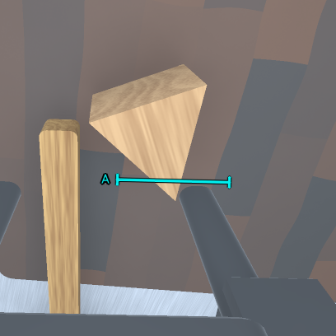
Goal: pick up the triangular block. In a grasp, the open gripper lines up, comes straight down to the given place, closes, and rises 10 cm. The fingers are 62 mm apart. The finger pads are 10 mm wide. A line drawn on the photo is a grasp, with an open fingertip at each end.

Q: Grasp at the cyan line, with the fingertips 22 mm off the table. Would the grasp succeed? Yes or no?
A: No
